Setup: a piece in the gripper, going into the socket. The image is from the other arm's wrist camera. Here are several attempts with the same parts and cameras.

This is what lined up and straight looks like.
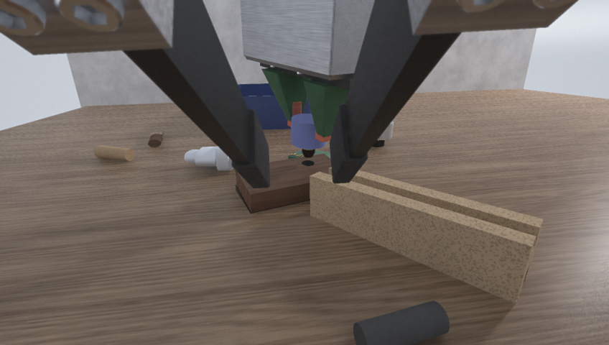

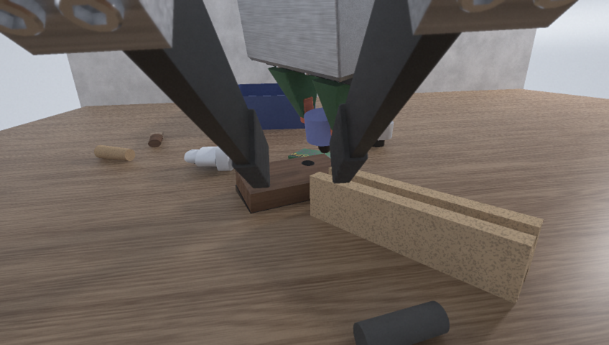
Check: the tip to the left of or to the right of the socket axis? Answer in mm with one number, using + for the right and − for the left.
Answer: 13.6
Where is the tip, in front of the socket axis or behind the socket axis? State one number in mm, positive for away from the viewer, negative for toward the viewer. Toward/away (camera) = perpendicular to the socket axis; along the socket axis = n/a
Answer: -0.2
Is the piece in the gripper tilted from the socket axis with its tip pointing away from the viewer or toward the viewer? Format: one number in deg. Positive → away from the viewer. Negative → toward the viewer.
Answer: 5.6
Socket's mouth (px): [308, 163]
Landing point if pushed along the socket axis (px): [324, 163]

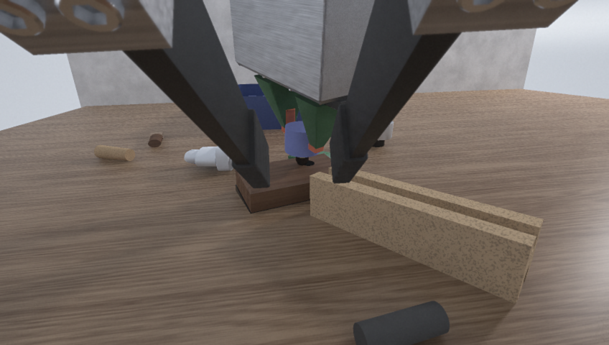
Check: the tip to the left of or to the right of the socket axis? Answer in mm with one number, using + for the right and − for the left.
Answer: -5.0
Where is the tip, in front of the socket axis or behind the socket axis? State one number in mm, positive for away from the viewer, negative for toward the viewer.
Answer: -2.0
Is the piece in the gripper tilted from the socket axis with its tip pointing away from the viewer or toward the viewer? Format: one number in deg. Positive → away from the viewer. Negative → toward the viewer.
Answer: -0.2
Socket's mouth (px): [308, 163]
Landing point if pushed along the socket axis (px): [301, 163]

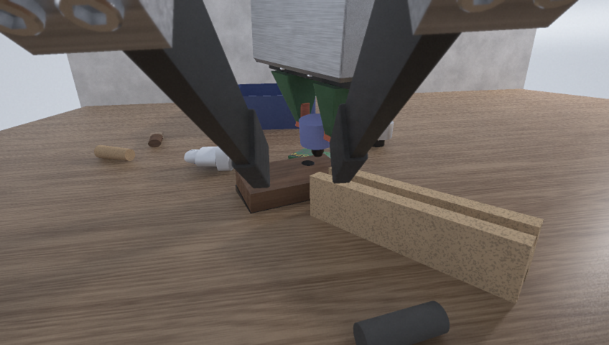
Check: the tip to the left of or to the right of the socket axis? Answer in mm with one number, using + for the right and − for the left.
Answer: 8.0
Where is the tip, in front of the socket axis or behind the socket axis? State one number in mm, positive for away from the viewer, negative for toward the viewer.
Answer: 8.2
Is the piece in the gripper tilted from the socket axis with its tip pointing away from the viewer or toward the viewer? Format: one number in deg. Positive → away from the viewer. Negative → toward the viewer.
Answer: 3.7
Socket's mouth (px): [308, 163]
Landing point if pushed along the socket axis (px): [317, 159]

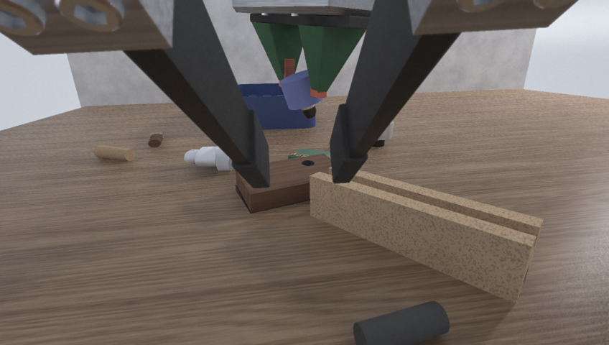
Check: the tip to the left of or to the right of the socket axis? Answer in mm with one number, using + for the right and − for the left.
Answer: 1.1
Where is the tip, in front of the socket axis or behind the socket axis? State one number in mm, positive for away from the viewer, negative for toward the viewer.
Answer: -1.5
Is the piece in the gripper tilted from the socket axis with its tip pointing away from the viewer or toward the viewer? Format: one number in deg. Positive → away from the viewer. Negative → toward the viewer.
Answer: 2.4
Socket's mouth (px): [308, 163]
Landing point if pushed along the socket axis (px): [309, 163]

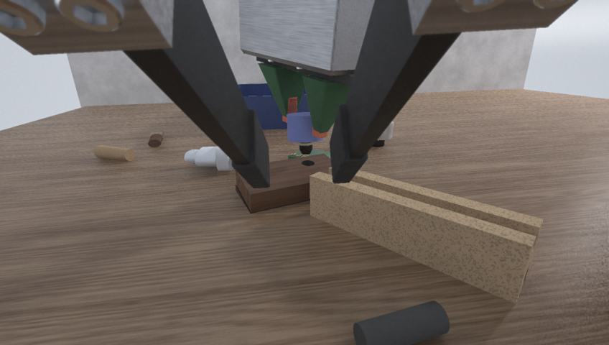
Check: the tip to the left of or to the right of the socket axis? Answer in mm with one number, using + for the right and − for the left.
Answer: -1.8
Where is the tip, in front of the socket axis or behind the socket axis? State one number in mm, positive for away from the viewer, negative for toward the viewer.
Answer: -1.2
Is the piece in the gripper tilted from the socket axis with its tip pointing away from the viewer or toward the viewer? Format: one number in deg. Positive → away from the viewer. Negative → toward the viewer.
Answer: -9.8
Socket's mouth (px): [308, 163]
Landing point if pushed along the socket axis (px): [305, 163]

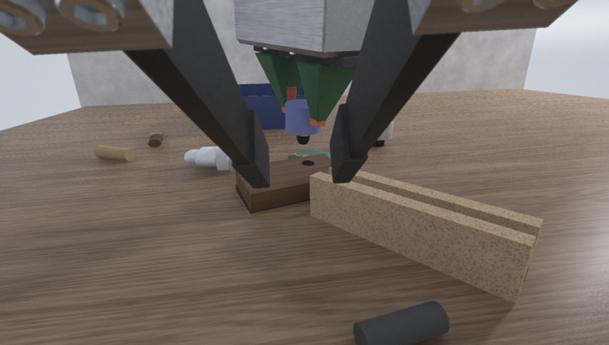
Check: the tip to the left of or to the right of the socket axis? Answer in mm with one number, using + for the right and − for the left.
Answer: -4.6
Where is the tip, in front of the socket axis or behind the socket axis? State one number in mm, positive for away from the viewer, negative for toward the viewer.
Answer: -1.4
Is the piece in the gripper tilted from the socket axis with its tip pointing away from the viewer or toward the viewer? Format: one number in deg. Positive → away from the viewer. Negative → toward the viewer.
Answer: 0.0
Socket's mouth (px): [308, 163]
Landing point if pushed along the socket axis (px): [302, 163]

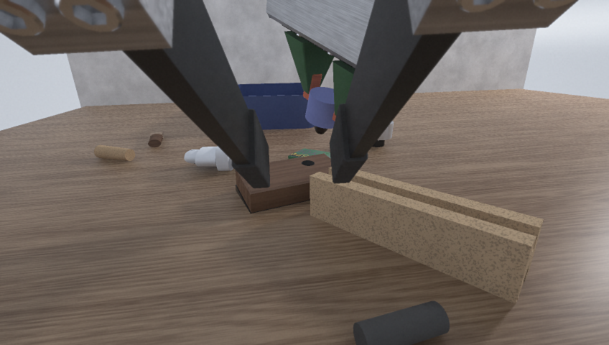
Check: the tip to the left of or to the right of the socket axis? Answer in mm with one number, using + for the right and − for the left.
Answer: 8.7
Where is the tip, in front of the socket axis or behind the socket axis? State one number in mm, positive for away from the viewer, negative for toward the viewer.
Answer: 3.8
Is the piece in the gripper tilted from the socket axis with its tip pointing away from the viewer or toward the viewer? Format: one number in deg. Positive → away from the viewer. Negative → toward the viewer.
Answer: 11.7
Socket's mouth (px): [308, 163]
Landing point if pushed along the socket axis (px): [318, 161]
